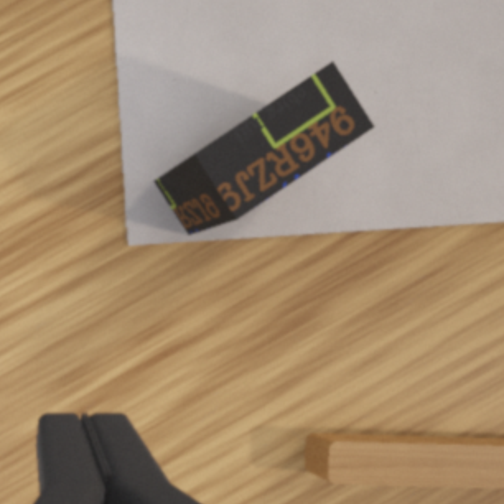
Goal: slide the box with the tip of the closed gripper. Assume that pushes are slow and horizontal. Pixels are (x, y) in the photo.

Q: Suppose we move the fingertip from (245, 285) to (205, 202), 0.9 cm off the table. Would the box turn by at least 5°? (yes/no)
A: yes
